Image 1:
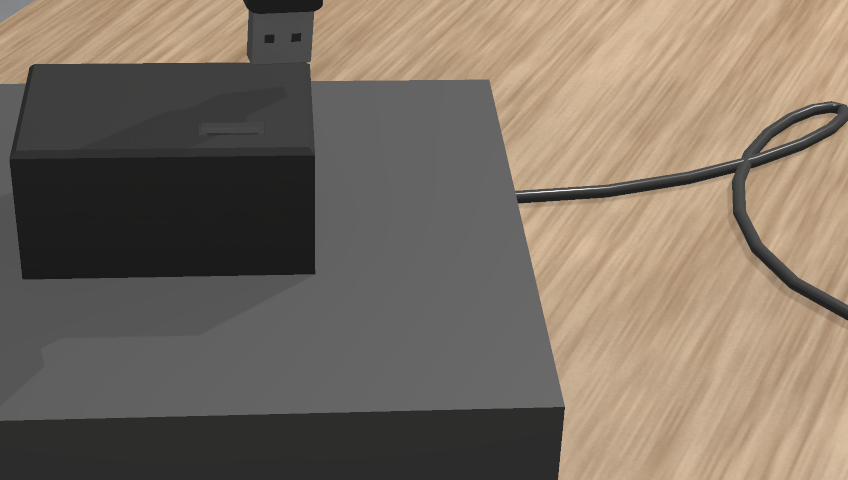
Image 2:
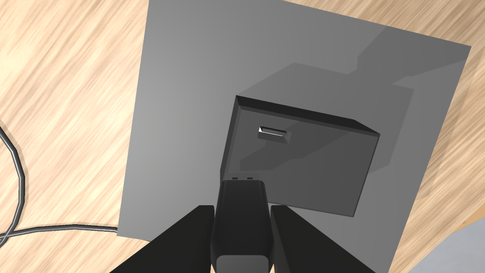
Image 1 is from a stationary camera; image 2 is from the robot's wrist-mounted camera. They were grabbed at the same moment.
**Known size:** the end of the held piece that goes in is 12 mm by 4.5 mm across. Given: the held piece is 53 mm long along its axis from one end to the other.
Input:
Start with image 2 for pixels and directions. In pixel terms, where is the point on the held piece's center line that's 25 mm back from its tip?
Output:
(242, 209)
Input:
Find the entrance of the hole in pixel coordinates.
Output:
(274, 135)
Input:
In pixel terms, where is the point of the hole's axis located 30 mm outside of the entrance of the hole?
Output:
(290, 161)
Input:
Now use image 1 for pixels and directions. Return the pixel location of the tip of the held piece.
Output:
(278, 59)
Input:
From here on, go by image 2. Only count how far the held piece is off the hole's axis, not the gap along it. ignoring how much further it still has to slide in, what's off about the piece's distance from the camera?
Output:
it's too far
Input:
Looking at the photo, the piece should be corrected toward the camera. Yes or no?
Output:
Yes
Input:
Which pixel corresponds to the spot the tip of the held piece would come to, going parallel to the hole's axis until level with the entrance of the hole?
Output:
(241, 172)
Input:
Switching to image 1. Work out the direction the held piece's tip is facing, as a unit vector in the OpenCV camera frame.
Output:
[-0.09, 0.84, 0.54]
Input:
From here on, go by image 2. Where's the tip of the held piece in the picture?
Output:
(242, 178)
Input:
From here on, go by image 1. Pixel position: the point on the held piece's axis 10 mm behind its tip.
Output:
(281, 12)
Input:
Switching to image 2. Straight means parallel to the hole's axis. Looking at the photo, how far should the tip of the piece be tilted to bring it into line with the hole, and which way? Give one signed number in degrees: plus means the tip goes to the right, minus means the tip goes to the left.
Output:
-3°
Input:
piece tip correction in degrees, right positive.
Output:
-3
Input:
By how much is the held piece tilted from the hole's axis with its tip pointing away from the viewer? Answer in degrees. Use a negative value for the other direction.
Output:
2
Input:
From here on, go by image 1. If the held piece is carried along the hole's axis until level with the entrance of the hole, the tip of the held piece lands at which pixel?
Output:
(279, 85)
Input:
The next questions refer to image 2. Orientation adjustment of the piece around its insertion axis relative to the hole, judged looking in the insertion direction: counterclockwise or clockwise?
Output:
clockwise
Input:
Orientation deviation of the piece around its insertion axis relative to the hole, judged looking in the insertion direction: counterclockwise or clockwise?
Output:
counterclockwise
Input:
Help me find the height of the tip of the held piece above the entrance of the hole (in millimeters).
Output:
5.8
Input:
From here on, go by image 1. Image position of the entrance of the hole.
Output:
(232, 128)
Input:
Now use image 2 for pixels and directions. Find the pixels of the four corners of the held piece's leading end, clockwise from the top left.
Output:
(226, 172), (258, 172), (258, 184), (226, 184)
